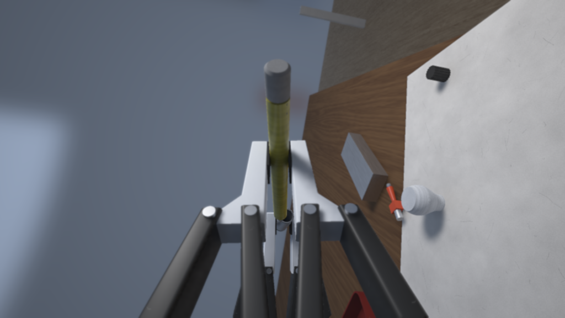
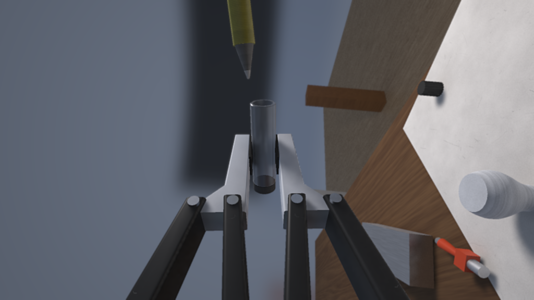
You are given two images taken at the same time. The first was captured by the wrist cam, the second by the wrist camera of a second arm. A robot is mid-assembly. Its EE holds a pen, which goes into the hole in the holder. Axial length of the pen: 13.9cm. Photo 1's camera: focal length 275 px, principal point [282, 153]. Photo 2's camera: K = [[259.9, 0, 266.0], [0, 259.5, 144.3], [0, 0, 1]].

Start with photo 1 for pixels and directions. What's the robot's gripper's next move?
Swing the pen's tail end 6° right and 13° down in the image, pivoting on its leading end. Move the pen 6.1 mm right and 6.7 mm up in the image. Then push it straight in.
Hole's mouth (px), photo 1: [286, 215]
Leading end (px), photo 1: [280, 221]
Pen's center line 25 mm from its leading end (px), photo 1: [280, 207]
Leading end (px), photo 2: [248, 78]
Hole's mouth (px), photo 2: [263, 102]
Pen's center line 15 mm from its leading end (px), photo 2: [244, 42]
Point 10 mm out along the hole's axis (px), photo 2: [262, 82]
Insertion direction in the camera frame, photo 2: [0.01, 0.90, 0.43]
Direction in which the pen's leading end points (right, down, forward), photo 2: [0.11, 0.97, 0.22]
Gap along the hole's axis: 12.9 mm
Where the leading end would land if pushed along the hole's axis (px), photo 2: [249, 107]
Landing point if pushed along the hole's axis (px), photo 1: [278, 224]
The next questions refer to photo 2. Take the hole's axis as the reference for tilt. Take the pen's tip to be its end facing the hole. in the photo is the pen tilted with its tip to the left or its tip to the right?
right
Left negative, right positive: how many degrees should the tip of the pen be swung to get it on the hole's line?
-5°
